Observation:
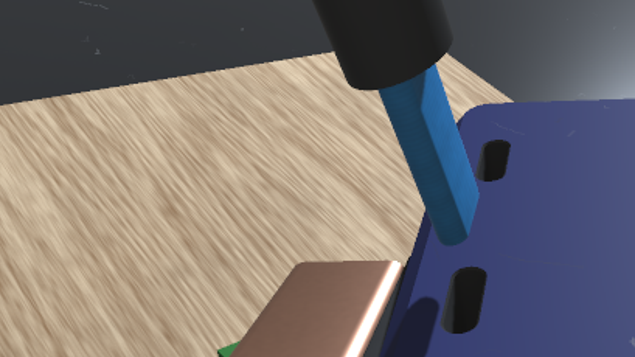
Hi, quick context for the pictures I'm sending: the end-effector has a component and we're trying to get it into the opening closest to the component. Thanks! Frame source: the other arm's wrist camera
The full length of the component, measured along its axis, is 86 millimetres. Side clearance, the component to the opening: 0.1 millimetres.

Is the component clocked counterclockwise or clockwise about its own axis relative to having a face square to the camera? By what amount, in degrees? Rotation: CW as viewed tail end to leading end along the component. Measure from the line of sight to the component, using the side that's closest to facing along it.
20° clockwise

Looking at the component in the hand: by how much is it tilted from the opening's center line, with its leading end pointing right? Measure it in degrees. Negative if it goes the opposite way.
10

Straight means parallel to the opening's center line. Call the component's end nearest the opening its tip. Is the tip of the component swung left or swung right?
It's swung right.

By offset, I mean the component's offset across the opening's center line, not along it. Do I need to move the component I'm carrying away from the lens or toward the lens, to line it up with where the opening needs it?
I need to move it toward the lens.

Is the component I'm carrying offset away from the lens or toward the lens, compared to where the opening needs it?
It's offset away from the lens.

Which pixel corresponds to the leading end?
[460, 217]

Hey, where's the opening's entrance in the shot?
[464, 298]

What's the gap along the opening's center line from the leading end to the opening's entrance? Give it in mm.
4.4 mm

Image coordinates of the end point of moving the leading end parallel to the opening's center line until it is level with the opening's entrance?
[468, 264]

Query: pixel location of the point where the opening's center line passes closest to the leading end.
[456, 251]
